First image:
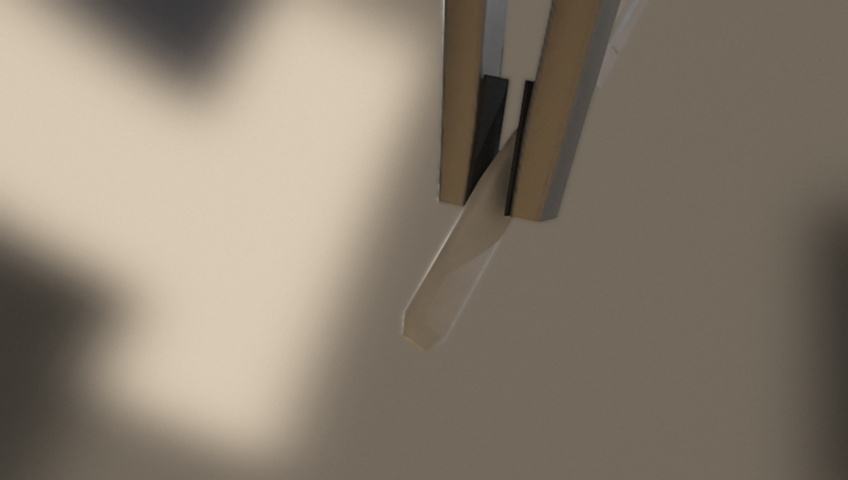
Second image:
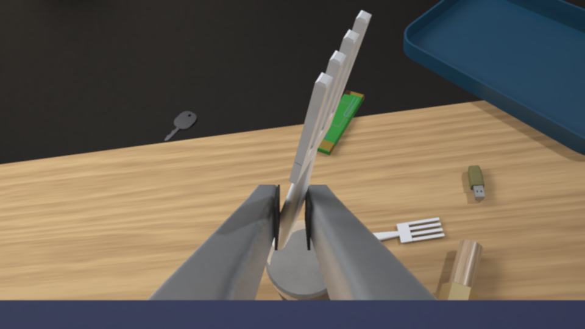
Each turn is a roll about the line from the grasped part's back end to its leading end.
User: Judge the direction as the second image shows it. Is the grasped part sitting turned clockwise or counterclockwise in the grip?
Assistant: clockwise
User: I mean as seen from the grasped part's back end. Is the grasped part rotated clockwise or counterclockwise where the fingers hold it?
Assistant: clockwise
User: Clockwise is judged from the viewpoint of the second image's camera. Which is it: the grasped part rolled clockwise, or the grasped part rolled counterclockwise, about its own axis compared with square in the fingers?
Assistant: clockwise
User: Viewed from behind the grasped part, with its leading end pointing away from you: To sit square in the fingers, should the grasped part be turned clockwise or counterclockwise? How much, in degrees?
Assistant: counterclockwise, 28°
